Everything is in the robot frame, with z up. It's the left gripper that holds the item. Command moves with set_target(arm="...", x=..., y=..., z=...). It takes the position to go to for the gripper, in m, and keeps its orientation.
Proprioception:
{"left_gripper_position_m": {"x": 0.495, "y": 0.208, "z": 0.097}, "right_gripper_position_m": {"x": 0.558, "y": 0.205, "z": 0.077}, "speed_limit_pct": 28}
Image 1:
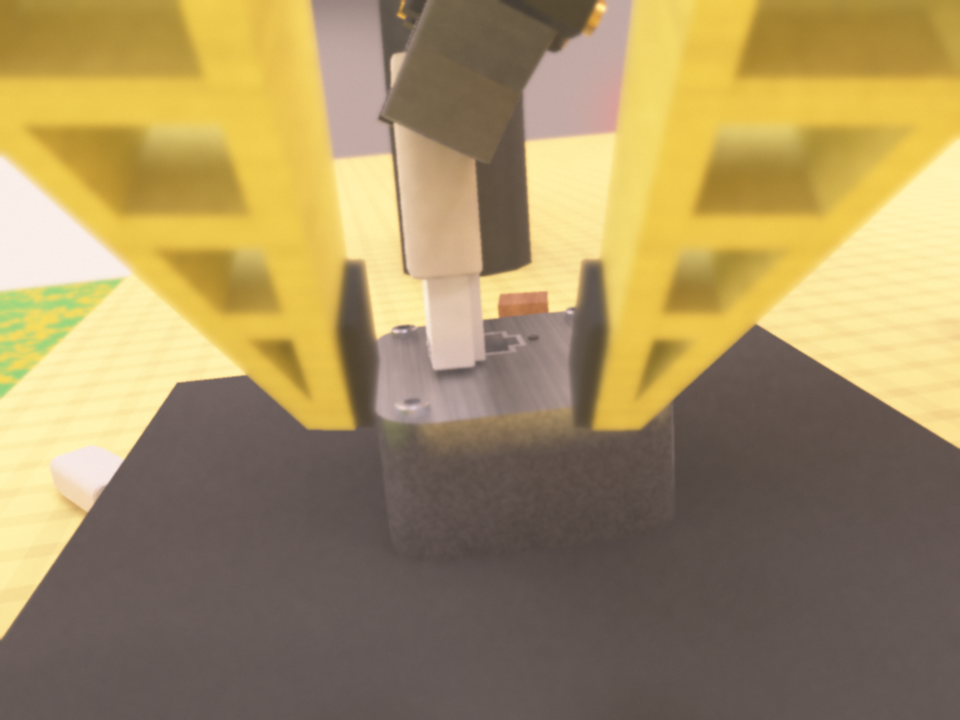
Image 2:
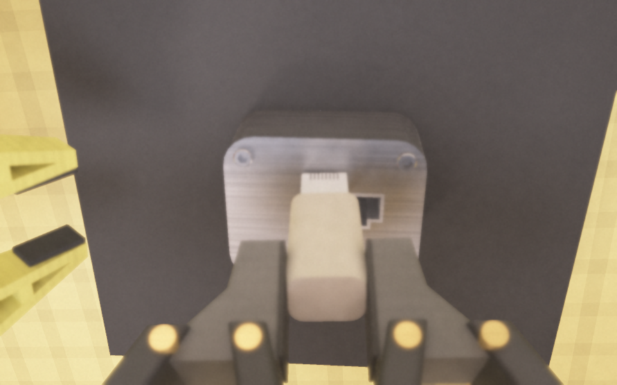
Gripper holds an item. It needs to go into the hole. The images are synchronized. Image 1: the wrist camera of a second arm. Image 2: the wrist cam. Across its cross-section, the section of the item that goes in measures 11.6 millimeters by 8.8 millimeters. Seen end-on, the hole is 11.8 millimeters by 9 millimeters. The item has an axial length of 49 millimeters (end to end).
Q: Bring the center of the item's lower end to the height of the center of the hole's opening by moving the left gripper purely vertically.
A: set_target(arm="left", x=0.495, y=0.208, z=0.097)
